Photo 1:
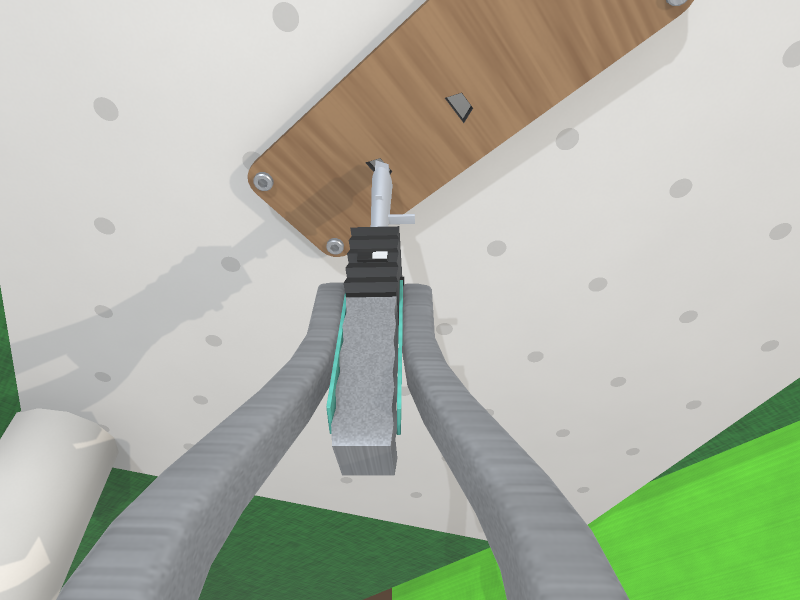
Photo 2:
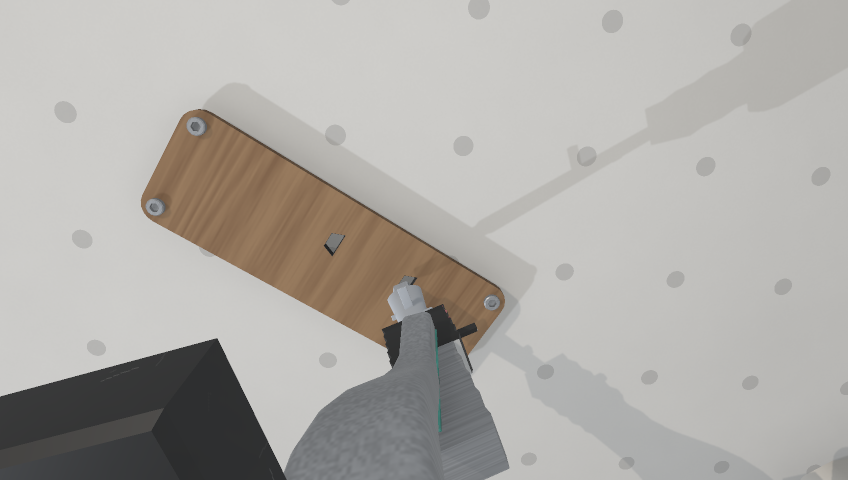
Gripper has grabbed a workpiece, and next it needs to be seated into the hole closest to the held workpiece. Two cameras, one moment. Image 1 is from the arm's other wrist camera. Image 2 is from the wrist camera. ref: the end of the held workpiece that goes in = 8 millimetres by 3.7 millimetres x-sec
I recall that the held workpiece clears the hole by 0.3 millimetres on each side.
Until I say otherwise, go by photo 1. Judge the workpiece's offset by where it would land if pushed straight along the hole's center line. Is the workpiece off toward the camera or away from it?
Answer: toward
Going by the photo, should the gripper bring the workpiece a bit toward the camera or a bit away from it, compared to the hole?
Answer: A bit away from the camera, 1.3 mm.
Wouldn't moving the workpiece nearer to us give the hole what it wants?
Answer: No
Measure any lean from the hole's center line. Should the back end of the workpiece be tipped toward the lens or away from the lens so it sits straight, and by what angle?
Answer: Toward the lens, 8°
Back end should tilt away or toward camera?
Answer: toward
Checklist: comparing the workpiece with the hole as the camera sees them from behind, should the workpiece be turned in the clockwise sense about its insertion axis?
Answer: No
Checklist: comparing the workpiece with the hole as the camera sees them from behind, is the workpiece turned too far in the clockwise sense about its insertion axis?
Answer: Yes
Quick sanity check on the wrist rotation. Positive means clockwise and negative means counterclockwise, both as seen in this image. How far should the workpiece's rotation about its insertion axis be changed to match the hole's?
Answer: -37°
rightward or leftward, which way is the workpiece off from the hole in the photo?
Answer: rightward
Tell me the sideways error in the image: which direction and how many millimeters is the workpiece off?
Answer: Right, 0.7 mm
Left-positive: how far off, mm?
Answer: -0.7 mm
